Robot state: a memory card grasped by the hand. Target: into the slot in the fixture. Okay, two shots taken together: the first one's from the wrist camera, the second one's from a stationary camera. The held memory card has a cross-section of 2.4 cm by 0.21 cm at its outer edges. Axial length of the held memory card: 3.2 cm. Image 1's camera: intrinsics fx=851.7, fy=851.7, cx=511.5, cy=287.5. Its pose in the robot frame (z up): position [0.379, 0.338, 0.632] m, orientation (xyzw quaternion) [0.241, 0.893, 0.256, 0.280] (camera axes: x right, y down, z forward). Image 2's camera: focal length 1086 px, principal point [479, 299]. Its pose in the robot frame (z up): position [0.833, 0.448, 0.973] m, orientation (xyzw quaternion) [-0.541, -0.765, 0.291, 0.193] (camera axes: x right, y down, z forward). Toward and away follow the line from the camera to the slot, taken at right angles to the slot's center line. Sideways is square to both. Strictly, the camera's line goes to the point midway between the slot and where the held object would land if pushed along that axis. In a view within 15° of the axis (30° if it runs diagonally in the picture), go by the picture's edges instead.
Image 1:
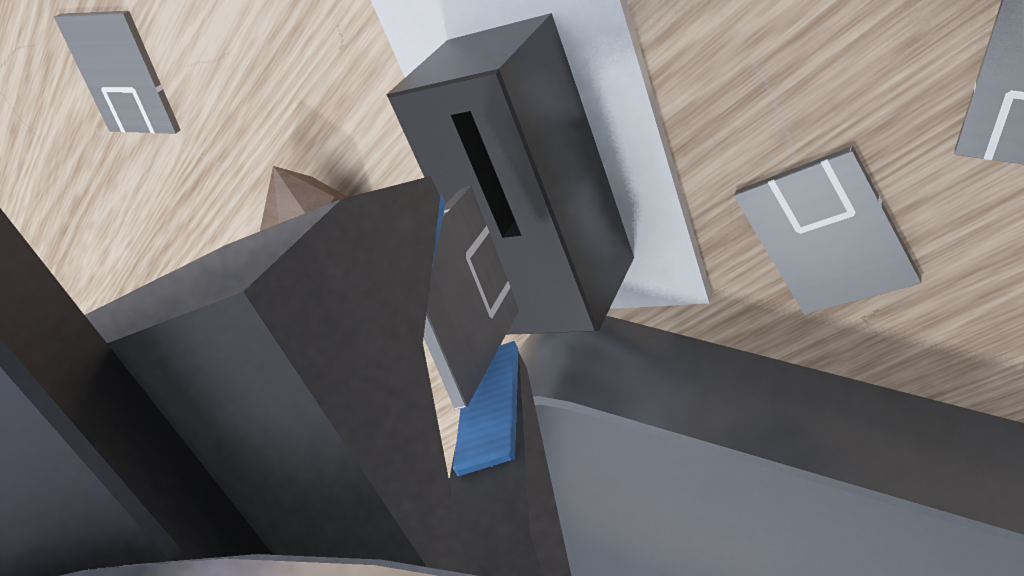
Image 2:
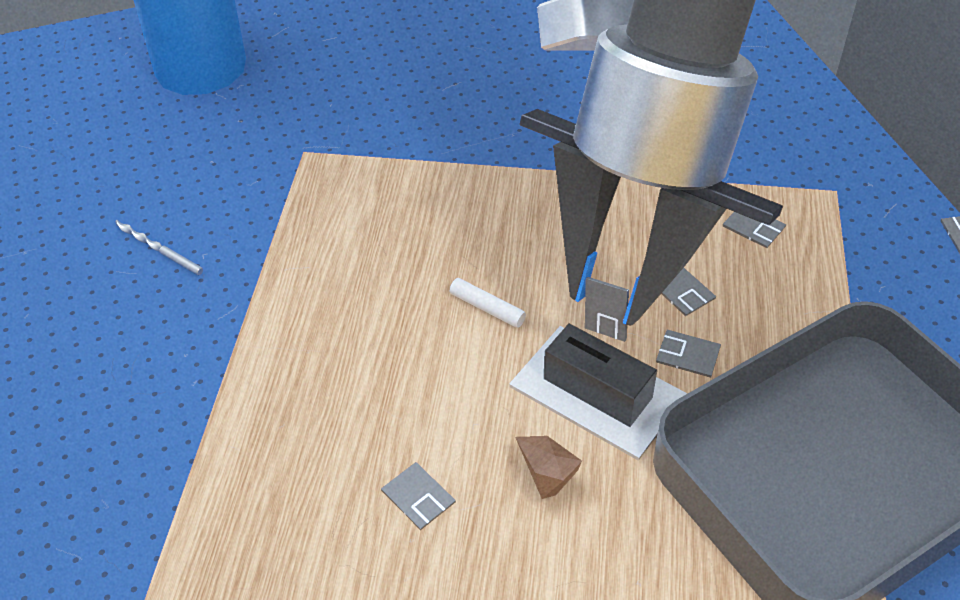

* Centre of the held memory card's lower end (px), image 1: [490, 250]
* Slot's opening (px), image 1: [487, 177]
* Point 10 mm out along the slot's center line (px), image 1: [464, 206]
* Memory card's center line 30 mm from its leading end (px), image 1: [434, 331]
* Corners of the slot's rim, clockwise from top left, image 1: [450, 114], [470, 110], [521, 235], [502, 237]
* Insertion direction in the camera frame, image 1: [0.38, -0.59, 0.71]
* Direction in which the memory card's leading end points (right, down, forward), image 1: [0.25, -0.42, 0.87]
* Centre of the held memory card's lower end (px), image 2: [605, 334]
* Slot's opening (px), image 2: [588, 349]
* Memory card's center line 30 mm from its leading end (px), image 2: [607, 286]
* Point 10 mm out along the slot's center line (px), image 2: [589, 337]
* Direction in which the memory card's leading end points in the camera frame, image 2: [0.03, 0.83, 0.55]
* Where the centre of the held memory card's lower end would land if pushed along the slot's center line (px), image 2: [603, 350]
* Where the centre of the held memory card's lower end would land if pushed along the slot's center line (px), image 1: [520, 208]
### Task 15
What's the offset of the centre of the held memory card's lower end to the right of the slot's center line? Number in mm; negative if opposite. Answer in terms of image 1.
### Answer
8
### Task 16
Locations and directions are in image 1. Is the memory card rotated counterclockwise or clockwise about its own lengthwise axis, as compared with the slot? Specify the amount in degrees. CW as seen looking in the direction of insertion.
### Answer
Counterclockwise, 3°
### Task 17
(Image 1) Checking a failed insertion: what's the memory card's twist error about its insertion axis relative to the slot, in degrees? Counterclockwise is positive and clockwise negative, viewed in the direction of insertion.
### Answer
3°
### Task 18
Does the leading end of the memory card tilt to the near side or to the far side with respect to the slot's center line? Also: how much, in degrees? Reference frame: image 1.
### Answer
Far side, 15°
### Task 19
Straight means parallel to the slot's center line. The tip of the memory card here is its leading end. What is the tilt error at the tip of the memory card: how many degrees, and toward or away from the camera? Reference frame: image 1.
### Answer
15° away from the camera
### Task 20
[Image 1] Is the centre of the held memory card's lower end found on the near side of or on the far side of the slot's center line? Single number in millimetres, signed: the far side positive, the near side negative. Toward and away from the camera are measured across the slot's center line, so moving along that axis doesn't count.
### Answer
1
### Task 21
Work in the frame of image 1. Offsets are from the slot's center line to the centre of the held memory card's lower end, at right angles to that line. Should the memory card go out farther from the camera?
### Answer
No
